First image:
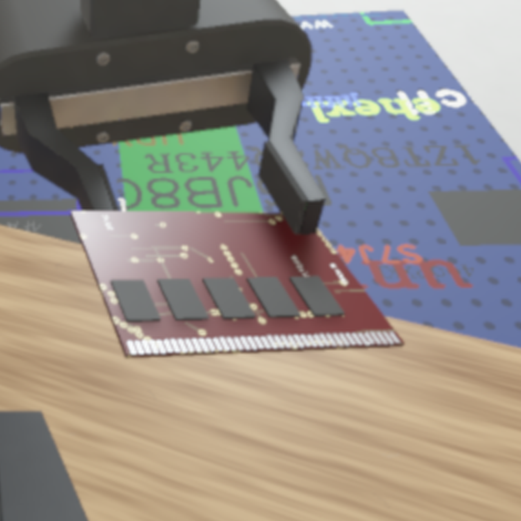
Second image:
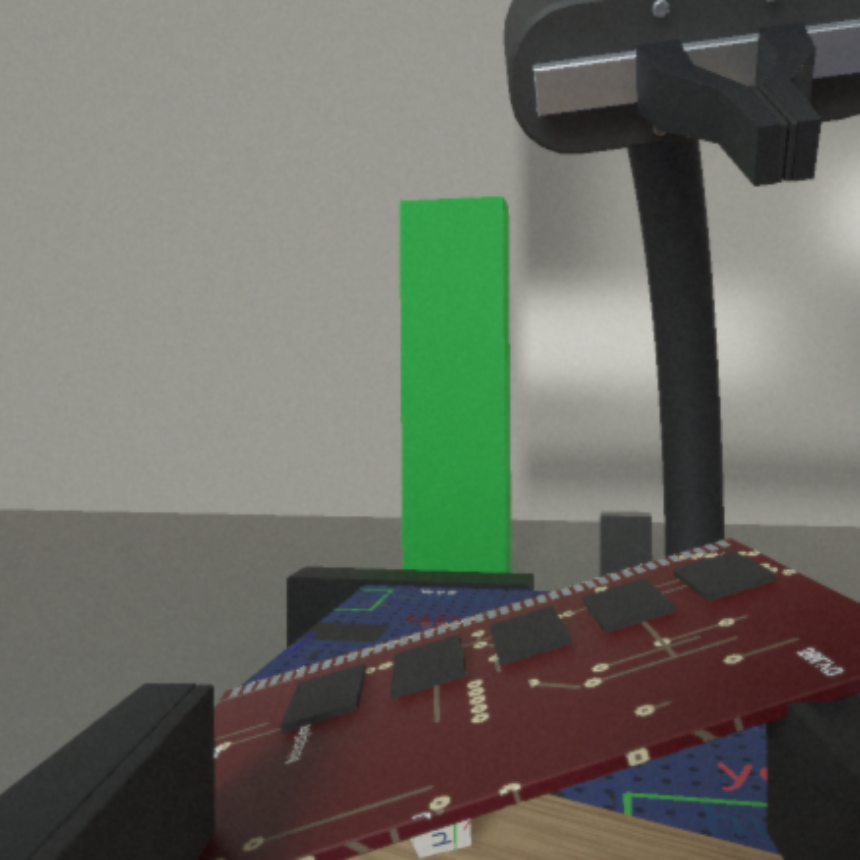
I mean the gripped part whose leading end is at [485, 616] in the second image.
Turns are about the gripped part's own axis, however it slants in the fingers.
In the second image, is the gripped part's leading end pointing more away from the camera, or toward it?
Away
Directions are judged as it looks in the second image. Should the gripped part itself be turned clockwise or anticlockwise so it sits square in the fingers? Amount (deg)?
Clockwise, 15 degrees
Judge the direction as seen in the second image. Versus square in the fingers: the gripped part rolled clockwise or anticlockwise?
Anticlockwise
